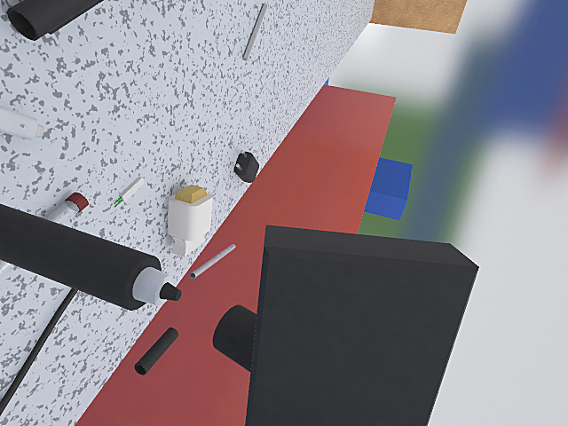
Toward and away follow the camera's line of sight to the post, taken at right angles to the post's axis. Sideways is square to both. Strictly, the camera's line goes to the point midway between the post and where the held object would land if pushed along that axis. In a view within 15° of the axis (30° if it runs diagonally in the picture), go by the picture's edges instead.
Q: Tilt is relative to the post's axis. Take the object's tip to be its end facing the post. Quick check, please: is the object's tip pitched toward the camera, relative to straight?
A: No
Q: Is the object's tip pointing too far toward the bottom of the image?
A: No
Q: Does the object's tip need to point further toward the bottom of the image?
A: Yes
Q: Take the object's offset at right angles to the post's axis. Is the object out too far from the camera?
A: No
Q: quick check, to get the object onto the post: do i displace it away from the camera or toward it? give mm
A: away from the camera, 4.5 mm
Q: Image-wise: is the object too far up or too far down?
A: Too far down
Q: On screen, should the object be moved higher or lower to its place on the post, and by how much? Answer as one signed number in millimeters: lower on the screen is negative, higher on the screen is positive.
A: +3.4 mm
